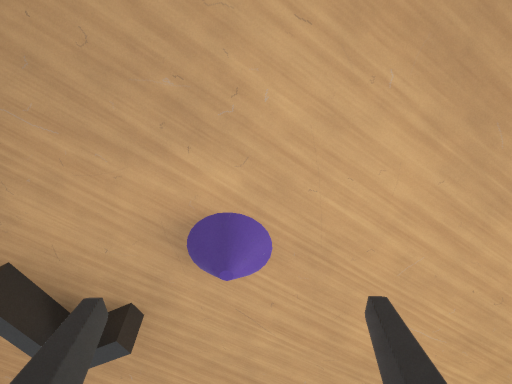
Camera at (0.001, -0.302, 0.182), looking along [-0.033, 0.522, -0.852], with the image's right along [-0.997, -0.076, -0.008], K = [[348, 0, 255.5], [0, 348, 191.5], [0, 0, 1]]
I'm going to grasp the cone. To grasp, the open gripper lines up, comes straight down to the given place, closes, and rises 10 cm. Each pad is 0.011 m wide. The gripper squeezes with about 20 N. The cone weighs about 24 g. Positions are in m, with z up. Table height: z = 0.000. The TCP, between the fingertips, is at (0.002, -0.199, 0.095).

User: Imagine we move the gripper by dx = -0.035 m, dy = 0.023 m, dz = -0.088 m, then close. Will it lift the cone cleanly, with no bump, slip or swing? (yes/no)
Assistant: no
